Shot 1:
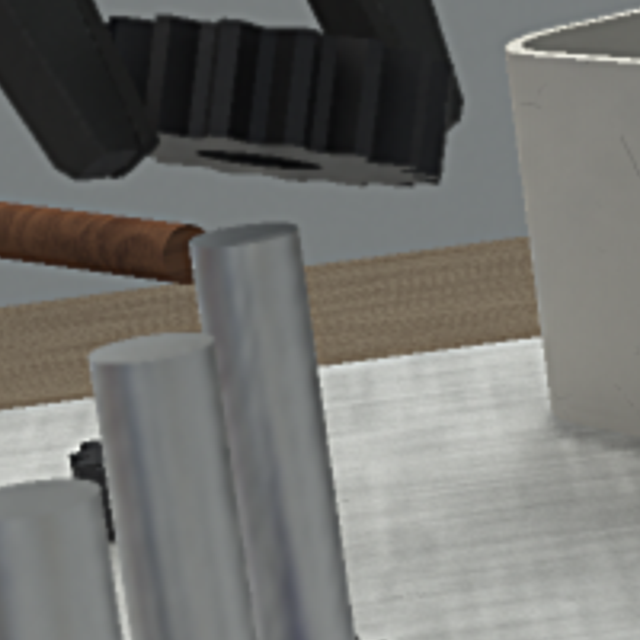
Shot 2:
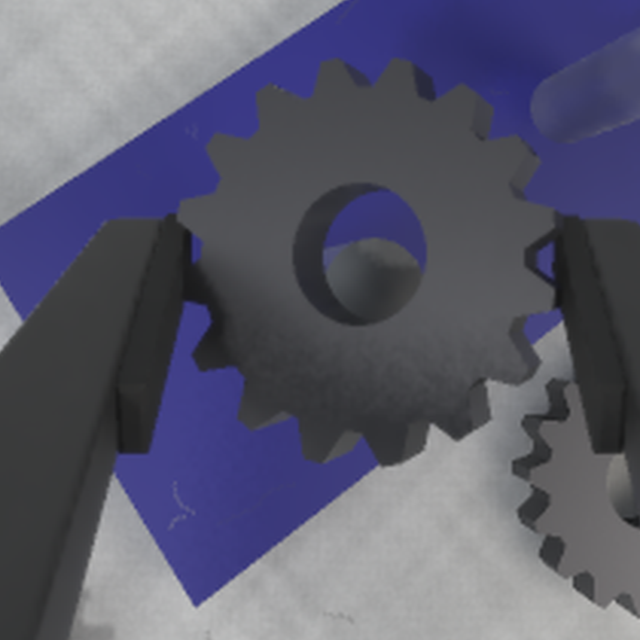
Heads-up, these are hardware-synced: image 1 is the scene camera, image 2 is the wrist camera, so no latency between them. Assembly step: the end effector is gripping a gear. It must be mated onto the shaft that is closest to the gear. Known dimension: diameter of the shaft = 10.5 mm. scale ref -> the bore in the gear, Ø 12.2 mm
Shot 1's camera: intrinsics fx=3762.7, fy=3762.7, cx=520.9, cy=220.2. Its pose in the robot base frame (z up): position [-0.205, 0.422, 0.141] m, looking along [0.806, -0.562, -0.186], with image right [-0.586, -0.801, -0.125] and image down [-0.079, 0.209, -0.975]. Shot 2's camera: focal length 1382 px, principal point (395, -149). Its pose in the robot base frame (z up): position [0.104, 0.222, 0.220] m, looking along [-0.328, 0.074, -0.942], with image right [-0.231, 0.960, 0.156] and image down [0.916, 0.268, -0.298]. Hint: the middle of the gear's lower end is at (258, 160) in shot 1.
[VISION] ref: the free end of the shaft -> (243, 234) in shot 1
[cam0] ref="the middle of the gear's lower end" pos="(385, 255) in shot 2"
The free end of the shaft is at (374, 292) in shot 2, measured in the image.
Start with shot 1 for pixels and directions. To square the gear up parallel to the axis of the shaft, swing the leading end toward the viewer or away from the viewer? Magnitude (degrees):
Away, 15°
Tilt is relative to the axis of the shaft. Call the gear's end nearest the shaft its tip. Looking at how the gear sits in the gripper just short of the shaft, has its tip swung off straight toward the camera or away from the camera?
Its tip has swung 15° toward the camera.
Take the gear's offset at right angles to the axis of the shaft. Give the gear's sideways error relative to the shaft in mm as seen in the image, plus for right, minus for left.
+2.4 mm
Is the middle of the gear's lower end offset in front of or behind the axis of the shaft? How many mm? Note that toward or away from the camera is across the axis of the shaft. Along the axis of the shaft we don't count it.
In front, 2.4 mm
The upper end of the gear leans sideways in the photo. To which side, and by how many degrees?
Right, 15°
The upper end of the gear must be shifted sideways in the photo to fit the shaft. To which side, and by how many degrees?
Left, 15°
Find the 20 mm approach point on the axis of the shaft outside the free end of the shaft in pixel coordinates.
(214, 28)
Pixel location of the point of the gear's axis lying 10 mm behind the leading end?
(271, 55)
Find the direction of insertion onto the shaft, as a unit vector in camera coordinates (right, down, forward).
[0.12, 0.97, 0.19]
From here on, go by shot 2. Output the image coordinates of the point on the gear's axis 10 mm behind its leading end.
(361, 253)
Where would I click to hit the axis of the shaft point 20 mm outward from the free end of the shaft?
(407, 293)
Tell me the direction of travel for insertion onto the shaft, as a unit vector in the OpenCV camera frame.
[-0.16, 0.30, 0.94]
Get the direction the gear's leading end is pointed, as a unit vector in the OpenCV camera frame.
[0.21, 0.29, 0.93]
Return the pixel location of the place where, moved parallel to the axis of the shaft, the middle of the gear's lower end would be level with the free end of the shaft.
(374, 257)
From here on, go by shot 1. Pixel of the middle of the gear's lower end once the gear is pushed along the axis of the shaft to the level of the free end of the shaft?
(269, 235)
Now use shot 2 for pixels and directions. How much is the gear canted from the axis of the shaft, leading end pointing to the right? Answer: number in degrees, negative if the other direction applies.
21
